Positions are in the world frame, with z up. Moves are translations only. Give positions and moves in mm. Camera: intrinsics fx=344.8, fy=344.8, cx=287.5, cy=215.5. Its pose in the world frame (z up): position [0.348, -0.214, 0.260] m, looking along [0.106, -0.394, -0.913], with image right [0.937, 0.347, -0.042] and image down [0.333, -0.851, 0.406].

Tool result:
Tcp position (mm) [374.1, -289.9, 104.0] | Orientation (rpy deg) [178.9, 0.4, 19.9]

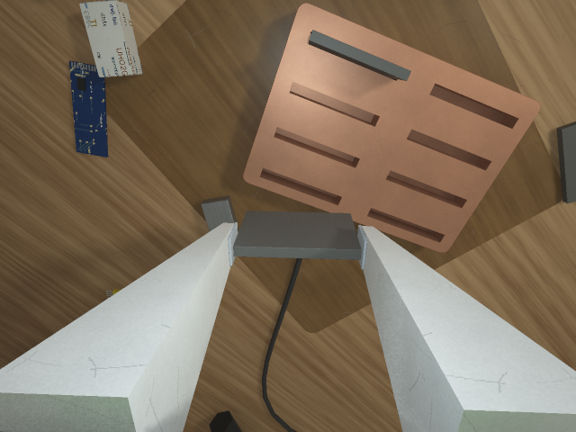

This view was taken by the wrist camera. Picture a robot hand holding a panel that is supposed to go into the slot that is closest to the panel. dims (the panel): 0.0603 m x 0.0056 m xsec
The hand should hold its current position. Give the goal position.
[374.1, -289.9, 104.0]
